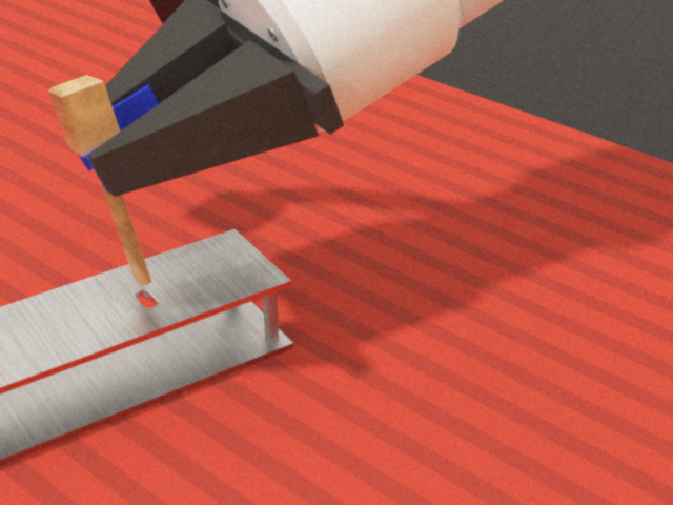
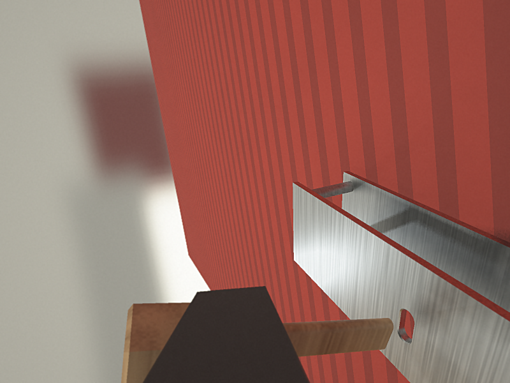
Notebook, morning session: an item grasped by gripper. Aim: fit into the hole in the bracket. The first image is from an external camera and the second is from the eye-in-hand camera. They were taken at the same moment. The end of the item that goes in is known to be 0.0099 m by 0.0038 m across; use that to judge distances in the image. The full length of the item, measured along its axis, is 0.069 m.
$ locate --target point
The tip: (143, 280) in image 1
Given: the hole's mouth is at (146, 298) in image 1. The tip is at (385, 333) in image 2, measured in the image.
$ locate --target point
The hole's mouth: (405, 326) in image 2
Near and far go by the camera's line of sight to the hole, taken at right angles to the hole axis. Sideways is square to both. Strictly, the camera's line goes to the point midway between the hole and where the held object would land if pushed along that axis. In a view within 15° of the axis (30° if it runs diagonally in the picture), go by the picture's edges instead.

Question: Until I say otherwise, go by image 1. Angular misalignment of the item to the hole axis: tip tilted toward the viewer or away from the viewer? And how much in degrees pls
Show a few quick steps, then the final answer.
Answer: If it were straight, the item would be seen about 56° from end-on
It's seen about 68° from end-on
Its rear end leans 68 - 56 = 12° away from the viewer, so its tip points toward the viewer
Final answer: 12° toward
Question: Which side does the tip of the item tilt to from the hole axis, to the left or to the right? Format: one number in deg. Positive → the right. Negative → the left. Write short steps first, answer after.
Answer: Tip at (143, 280)
50 mm back along its center line: (94, 141)
If it were straight, that would be at (126, 146)
The difference has a component of 31.4 px to the left
At about 3.27 px/mm, that's 31.4 / 3.27 = 9.6 mm
Its rear end leans asin(9.6 / 50) = 11° that way, so its tip points to the right
Final answer: +11
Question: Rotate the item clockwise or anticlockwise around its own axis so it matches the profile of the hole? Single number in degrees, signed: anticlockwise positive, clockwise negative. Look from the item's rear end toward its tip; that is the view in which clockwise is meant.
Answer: +2
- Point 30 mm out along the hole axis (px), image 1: (137, 222)
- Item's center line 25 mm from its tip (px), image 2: (306, 339)
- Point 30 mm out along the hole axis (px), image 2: (316, 364)
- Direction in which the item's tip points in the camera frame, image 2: [0.94, 0.08, 0.32]
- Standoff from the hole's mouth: 7.3 mm
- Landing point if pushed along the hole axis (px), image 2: (405, 325)
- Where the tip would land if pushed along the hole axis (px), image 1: (145, 298)
